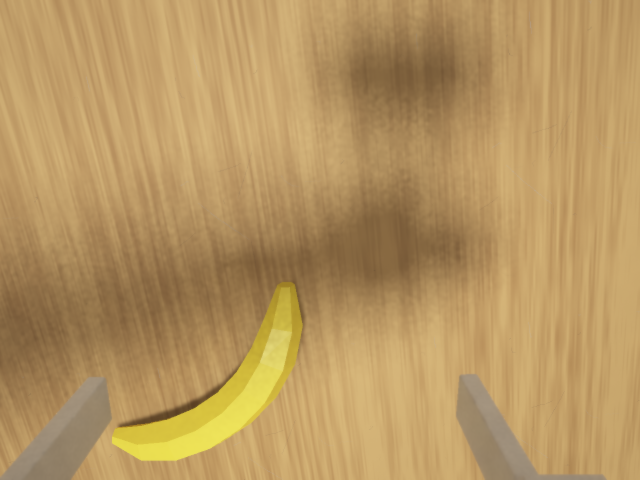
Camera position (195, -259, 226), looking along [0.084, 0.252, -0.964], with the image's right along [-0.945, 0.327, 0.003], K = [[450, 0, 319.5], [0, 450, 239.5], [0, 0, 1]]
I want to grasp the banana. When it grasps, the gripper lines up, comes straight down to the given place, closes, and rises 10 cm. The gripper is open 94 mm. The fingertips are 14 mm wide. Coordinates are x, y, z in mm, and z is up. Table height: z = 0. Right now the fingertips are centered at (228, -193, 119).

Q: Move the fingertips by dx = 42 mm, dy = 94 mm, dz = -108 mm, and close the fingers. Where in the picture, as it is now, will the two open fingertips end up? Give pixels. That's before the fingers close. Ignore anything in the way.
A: (202, 439) and (368, 438)

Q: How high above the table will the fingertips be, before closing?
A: 11 mm

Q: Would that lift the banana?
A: No.

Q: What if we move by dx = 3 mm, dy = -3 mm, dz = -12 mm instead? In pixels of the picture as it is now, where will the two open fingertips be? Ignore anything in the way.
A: (114, 364) and (430, 362)

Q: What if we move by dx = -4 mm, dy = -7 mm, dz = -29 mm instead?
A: (150, 322) and (435, 320)
